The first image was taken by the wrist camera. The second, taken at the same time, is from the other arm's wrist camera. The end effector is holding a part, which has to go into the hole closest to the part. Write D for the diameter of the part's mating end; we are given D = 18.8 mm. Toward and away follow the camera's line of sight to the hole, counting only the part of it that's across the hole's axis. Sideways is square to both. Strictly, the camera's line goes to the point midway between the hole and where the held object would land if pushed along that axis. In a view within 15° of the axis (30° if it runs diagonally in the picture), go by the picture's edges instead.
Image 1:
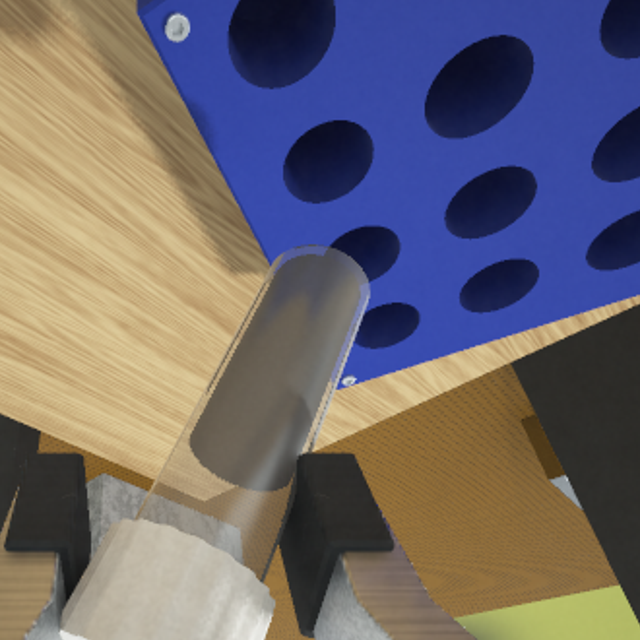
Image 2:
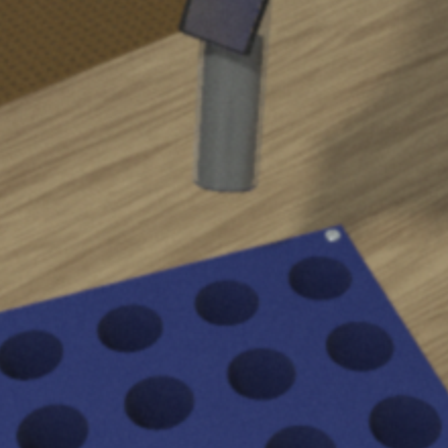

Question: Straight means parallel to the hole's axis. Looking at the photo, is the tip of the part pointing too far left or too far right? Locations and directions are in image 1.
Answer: It's pointing too far right.

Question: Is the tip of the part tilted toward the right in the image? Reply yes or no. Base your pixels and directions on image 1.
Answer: yes
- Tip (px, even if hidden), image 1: (318, 285)
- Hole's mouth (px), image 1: (327, 164)
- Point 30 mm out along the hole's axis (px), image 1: (356, 251)
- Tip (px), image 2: (225, 185)
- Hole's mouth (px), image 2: (226, 302)
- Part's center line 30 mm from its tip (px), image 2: (231, 78)
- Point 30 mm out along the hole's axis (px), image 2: (223, 227)
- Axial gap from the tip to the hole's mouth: 38.2 mm
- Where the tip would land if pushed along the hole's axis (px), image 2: (228, 282)
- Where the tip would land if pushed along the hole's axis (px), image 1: (287, 169)

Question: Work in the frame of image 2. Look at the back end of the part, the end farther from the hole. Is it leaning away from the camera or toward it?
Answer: Away

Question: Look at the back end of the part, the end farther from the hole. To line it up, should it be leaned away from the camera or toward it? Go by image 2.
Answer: Toward it
